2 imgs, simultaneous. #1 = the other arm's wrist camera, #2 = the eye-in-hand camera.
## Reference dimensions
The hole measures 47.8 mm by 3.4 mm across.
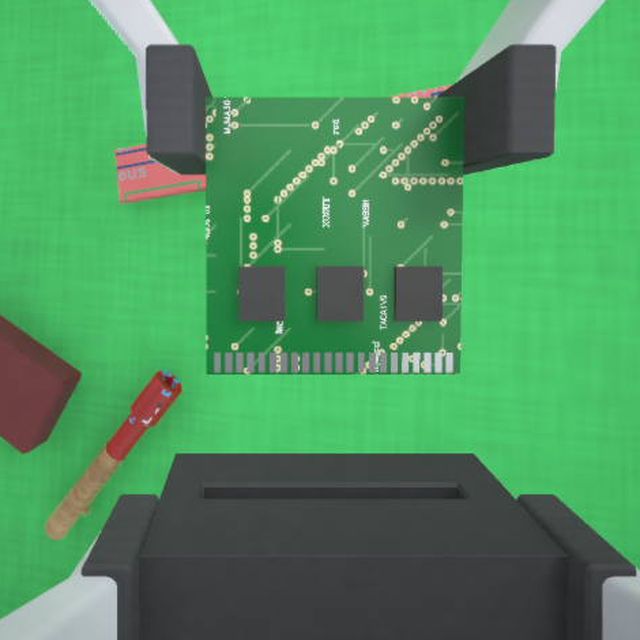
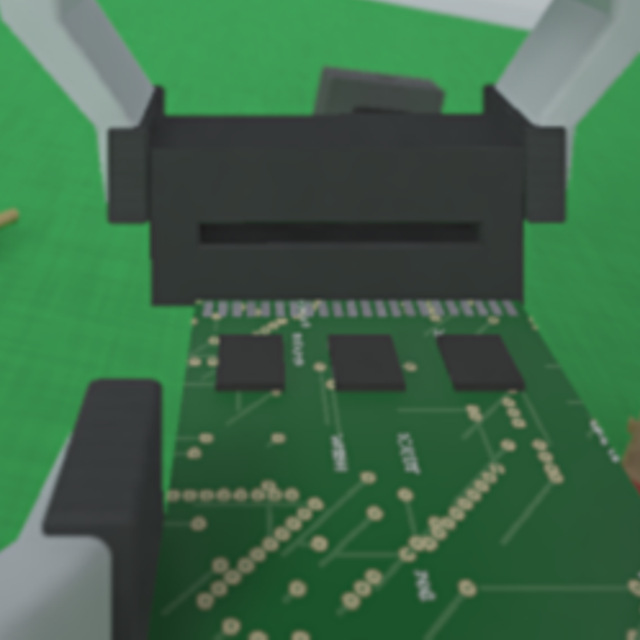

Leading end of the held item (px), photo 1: [332, 373]
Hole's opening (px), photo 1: [332, 490]
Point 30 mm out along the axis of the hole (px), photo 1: [332, 328]
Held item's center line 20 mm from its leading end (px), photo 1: [333, 264]
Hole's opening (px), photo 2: [340, 235]
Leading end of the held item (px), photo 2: [356, 305]
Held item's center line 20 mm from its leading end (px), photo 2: [379, 399]
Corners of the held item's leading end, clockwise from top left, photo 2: [197, 300], [515, 299], [516, 310], [198, 311]
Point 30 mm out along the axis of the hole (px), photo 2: [364, 339]
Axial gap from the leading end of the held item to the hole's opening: 21.8 mm
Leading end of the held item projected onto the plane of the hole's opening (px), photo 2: [340, 235]
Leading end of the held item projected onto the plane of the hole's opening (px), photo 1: [332, 490]
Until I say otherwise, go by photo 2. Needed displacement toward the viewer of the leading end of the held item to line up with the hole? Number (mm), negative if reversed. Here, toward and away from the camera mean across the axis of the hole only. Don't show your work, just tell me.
0.0
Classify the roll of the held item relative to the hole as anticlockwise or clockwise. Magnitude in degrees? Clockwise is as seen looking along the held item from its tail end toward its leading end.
0.0°
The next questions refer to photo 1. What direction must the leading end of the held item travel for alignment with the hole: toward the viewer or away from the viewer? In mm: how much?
0.0 mm
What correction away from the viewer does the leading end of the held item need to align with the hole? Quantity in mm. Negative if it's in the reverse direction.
0.0
